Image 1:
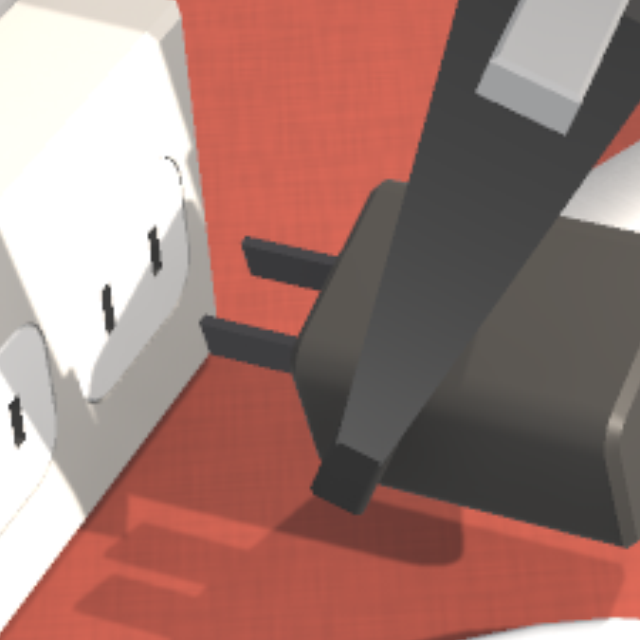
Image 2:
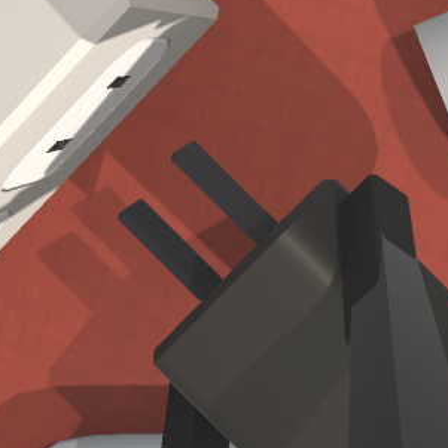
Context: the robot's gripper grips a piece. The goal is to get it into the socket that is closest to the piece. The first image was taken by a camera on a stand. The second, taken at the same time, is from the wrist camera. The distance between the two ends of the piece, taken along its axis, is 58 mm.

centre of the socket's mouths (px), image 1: [131, 279]
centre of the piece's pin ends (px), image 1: [225, 294]
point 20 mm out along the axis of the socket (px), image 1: [273, 313]
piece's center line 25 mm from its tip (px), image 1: [409, 337]
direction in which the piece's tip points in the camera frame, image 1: [-0.90, -0.18, 0.40]
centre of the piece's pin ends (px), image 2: [154, 178]
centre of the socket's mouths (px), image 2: [89, 113]
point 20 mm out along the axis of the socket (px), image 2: [188, 212]
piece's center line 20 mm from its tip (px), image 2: [255, 278]
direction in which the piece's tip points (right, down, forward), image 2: [-0.71, -0.70, 0.06]
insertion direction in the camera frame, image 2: [-0.71, -0.70, 0.06]
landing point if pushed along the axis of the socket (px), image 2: [88, 112]
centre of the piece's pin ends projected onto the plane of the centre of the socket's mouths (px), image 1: [132, 272]

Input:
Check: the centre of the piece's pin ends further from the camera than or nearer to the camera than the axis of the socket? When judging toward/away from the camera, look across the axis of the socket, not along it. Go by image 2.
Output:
nearer

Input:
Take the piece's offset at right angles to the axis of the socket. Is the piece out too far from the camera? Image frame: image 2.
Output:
No

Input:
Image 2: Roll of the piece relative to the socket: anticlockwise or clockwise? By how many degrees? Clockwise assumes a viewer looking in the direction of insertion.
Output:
anticlockwise, 15 deg
